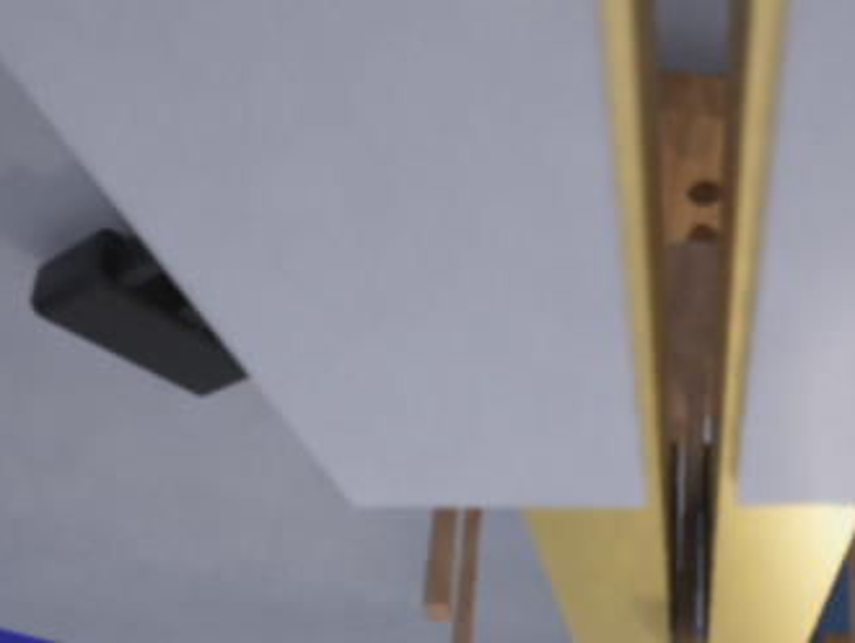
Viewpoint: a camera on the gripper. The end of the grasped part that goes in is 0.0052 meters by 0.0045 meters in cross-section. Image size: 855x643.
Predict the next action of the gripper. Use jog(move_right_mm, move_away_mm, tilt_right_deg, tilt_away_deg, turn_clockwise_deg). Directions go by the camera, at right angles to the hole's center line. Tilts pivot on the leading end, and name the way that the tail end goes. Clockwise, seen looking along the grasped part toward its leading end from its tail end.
jog(0.4, -0.7, 2, 7, 9)
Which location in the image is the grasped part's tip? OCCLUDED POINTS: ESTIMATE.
[702, 230]
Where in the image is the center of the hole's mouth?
[704, 193]
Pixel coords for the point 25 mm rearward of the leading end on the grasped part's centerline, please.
[697, 370]
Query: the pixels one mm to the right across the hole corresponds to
7.0
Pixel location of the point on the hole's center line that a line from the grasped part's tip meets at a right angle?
[705, 227]
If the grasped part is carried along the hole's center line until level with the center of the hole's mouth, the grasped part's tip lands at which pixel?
[702, 196]
